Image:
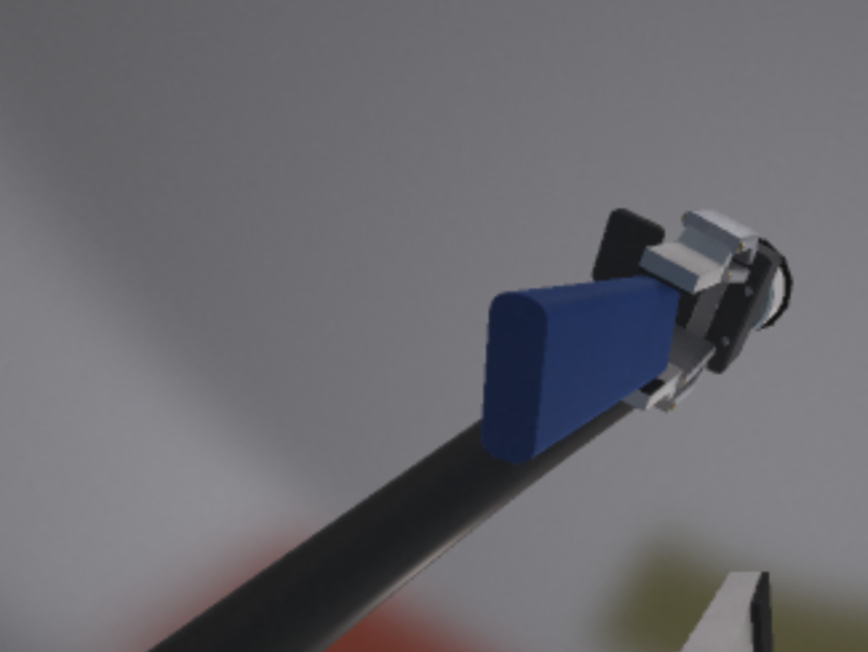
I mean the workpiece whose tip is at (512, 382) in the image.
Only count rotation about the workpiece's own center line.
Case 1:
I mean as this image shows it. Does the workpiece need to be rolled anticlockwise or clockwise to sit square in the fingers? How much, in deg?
clockwise, 12.2 deg
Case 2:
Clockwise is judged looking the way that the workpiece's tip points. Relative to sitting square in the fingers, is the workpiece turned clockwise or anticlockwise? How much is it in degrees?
clockwise, 12.2 deg
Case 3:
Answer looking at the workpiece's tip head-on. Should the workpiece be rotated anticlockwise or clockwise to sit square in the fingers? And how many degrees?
clockwise, 12.2 deg
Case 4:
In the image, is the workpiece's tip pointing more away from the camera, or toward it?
toward
